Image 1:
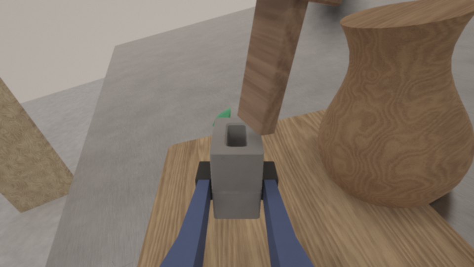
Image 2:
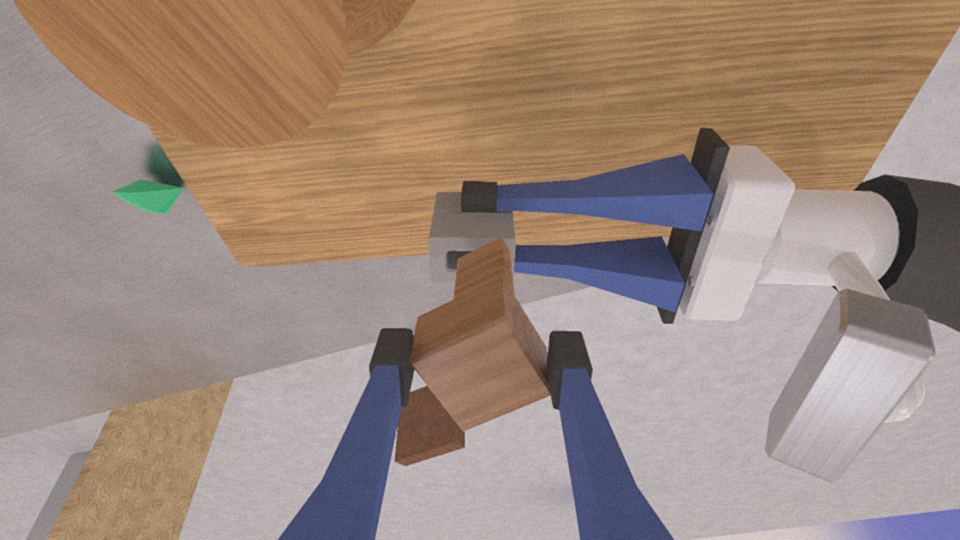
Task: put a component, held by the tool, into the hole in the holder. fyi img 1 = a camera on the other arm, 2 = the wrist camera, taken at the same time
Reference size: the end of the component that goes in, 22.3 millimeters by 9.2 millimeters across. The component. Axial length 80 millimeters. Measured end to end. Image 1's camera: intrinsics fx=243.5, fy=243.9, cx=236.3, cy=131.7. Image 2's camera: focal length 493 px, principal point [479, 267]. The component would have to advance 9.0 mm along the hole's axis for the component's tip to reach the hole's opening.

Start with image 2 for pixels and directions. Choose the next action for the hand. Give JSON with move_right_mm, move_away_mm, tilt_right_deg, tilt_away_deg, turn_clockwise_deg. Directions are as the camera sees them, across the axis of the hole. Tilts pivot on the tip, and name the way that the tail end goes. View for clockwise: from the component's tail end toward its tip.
{"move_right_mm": -5.2, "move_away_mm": 9.1, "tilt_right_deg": 0, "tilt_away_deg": 9, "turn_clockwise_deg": 30}
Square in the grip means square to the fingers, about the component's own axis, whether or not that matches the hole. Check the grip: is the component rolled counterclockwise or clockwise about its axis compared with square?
counterclockwise
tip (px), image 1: [255, 123]
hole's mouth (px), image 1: [236, 133]
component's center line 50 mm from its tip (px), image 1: [278, 12]
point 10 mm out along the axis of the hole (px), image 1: [236, 116]
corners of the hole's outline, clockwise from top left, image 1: [227, 123], [245, 123], [247, 145], [226, 145]
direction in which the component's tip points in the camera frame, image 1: [-0.15, 0.86, 0.49]
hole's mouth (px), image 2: [471, 261]
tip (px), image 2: [483, 256]
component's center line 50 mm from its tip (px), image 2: [483, 321]
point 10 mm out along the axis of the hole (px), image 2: [471, 274]
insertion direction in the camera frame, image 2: [0.01, -0.59, 0.81]
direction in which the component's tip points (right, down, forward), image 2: [0.01, -0.46, 0.89]
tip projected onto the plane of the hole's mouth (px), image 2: [483, 245]
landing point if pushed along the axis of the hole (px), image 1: [254, 138]
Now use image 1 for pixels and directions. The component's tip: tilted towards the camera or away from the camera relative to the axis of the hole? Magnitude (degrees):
towards, 1°
